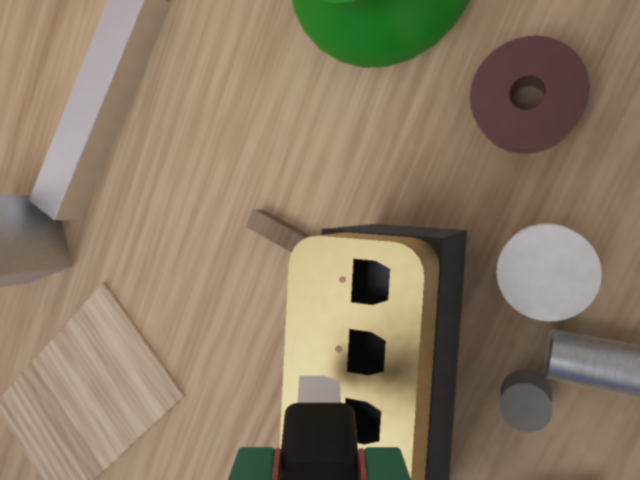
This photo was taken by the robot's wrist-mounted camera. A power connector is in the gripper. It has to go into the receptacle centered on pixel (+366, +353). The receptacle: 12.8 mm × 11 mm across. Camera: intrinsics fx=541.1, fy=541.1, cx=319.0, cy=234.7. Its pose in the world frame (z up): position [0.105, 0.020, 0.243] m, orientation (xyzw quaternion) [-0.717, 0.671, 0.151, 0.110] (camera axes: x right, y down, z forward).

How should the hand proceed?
Swing the power connector's tail end 21° to the left and 15° toward the top of the picture, pivoting on its tip. Move the power connector 9 mm to the right and 9 mm toward the top of the picture. Then guide it straight in.
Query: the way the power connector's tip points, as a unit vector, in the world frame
[0.23, 0.37, -0.90]
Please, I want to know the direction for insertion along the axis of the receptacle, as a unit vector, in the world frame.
[0.00, 0.00, -1.00]
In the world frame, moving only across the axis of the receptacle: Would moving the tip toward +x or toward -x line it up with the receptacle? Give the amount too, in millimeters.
+x, 9 mm
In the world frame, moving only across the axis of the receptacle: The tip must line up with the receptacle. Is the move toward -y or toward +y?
-y
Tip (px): (319, 395)
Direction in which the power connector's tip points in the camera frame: [0.00, -0.30, 0.95]
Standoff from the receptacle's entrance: 13 mm
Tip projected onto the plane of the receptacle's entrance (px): (336, 380)
